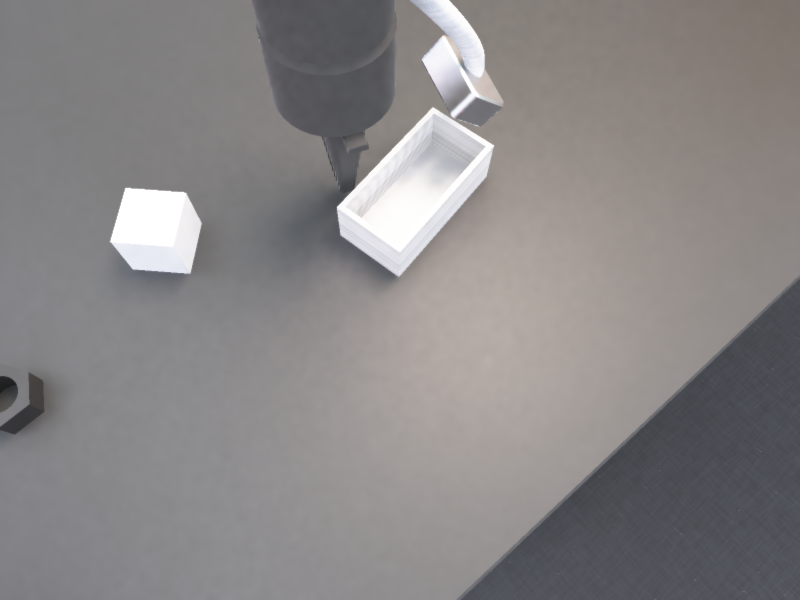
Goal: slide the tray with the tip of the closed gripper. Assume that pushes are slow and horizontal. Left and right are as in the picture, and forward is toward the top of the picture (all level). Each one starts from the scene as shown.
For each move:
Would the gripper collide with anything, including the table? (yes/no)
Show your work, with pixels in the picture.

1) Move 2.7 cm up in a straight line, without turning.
Path of the gripper's tip: [344, 183] to [342, 162]
Height above the table: 1.1 cm to 3.8 cm
Nothing is in the way.
Answer: no

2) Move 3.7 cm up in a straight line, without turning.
Path of the gripper's tip: [344, 183] to [341, 154]
Height above the table: 1.1 cm to 4.8 cm
Nothing is in the way.
Answer: no

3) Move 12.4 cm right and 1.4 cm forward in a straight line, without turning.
Path of the gripper's tip: [344, 183] to [505, 169]
Height above the table: 1.1 cm to 1.1 cm
After 1.0 cm, a finger hits the tray at [371, 171].
Answer: yes

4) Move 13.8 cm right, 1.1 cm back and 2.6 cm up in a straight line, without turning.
Path of the gripper's tip: [344, 183] to [533, 178]
Height above the table: 1.1 cm to 3.7 cm
After 1.0 cm, a finger hits the tray at [370, 173].
Answer: yes

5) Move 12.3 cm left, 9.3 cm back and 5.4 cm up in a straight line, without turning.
Path of the gripper's tip: [344, 183] to [139, 259]
Height above the table: 1.1 cm to 6.5 cm
Nothing is in the way.
Answer: no
